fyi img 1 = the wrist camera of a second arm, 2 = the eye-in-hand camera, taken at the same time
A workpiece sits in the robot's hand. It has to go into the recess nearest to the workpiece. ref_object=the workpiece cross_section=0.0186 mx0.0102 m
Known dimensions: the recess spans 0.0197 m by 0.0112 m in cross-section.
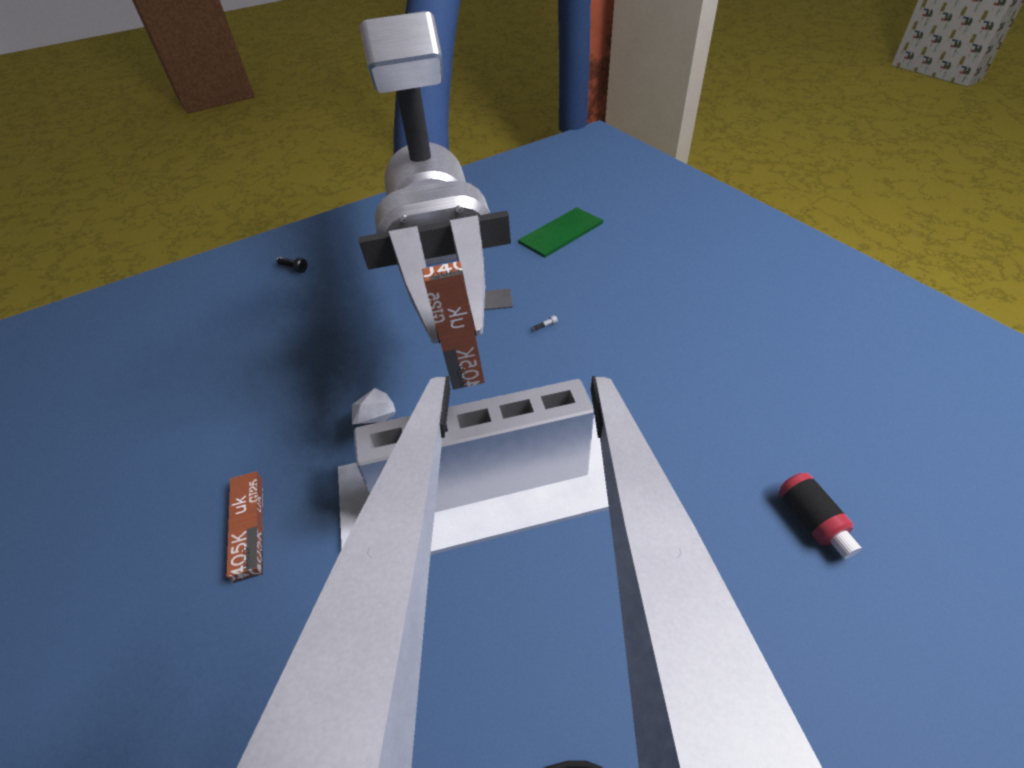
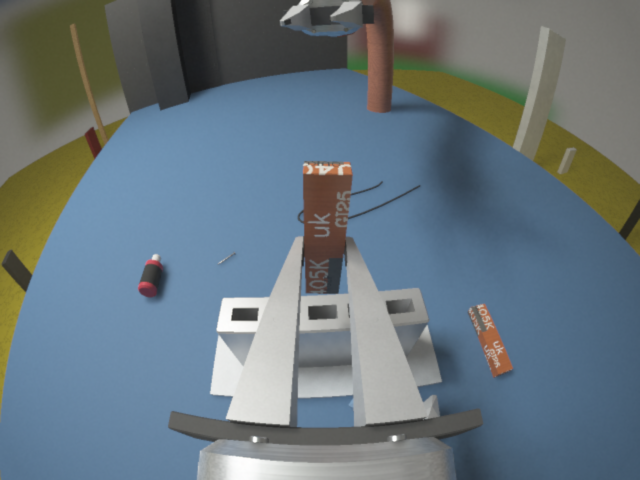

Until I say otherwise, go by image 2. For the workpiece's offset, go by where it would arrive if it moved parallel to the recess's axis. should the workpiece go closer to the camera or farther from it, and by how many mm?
farther from the camera, 1.8 mm
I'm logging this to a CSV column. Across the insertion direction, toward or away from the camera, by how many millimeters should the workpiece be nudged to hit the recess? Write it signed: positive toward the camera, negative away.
-1.8
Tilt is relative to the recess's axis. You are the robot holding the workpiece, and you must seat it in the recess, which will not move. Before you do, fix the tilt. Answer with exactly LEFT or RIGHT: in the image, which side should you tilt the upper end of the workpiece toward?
LEFT
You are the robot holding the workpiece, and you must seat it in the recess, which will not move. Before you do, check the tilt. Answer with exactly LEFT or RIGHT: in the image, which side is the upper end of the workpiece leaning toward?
RIGHT
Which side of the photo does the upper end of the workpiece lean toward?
The right.
